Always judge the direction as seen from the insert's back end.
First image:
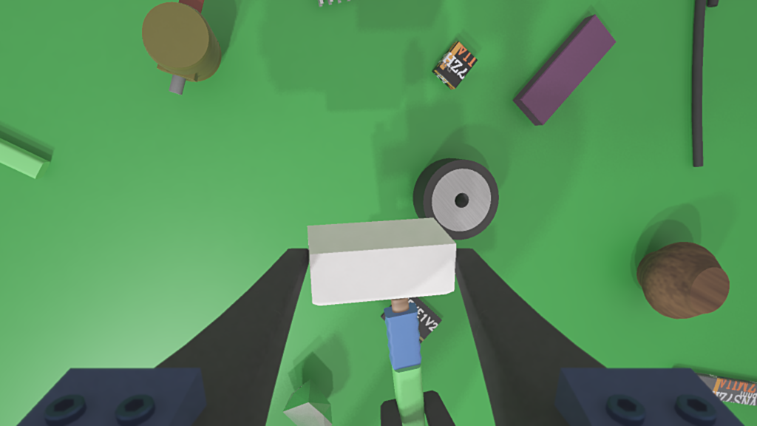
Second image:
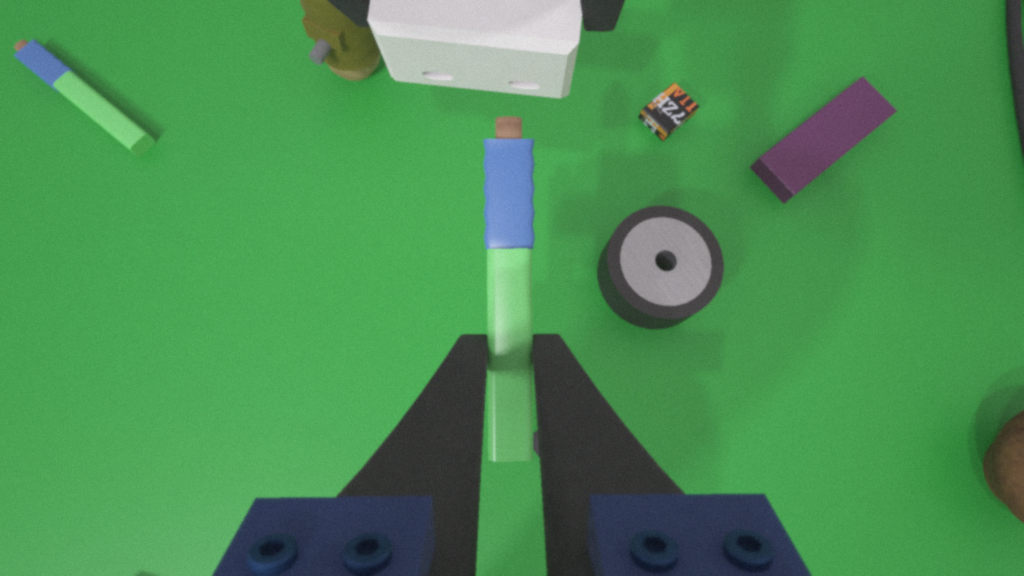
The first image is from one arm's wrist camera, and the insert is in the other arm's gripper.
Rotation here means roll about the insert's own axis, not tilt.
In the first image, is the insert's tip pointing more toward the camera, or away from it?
toward
